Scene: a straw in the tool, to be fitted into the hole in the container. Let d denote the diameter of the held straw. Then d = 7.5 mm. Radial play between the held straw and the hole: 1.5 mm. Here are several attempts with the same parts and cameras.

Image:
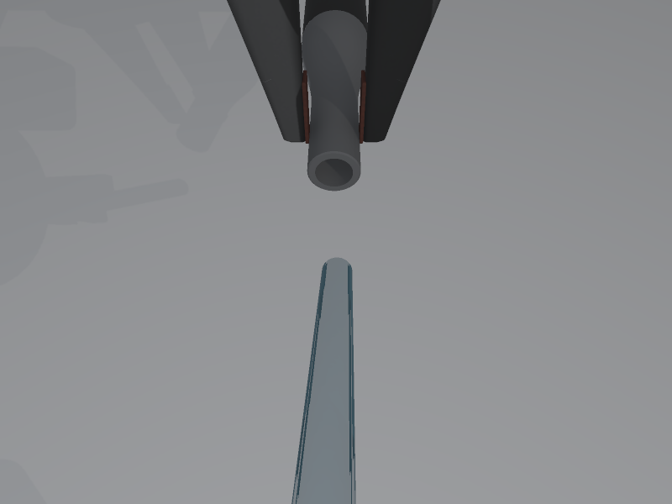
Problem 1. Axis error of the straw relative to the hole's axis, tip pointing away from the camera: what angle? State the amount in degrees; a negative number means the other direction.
30
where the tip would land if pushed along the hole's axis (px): [337, 187]
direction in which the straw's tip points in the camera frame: [0.03, -0.39, 0.92]

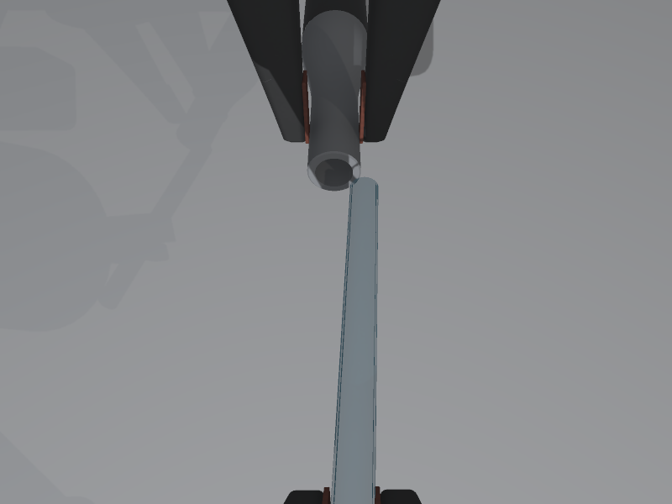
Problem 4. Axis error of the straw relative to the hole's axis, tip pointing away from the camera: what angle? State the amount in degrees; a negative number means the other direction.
0
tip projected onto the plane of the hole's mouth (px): [363, 171]
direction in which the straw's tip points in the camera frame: [0.06, -0.81, 0.59]
